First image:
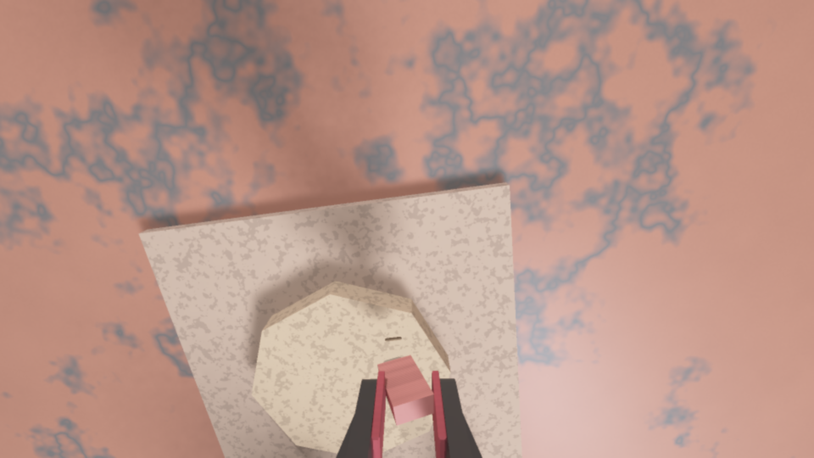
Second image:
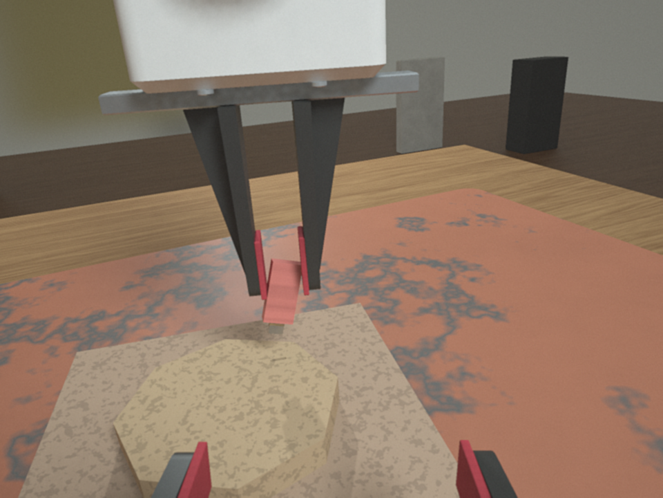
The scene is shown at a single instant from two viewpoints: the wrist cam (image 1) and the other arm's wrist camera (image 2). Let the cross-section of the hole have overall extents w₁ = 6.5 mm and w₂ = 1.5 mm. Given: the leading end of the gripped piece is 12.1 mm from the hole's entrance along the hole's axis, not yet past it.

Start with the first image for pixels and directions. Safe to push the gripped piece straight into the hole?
No. Tilt the gripped piece's rear end 14° to the left and 12° further from the camera, pivoting on its leading end. Then guide it straight in.
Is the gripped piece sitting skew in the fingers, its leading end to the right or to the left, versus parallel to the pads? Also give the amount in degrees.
15° left
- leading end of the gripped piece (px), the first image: [392, 359]
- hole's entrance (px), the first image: [393, 339]
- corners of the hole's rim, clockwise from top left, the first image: [384, 338], [401, 336], [401, 339], [385, 341]
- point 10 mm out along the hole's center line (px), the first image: [392, 356]
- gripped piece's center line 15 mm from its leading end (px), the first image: [402, 382]
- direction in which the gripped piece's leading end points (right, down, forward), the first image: [-0.26, -0.12, 0.96]
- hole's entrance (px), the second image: [278, 359]
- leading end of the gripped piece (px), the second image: [275, 333]
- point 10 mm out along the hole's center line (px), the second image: [275, 338]
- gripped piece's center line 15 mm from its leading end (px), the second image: [281, 296]
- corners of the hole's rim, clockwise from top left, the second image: [270, 359], [285, 356], [286, 358], [270, 362]
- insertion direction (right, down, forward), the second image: [0.06, 0.92, 0.40]
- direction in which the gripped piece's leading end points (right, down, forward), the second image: [-0.18, 0.97, 0.19]
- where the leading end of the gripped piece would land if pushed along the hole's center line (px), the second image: [278, 359]
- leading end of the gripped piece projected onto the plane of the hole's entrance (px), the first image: [393, 338]
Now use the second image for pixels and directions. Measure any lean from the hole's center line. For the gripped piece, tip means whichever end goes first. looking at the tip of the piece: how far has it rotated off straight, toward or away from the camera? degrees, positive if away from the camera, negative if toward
-10°
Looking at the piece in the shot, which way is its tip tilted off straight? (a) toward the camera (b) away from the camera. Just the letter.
a
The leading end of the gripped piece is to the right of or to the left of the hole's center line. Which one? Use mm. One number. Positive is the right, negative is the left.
0.0
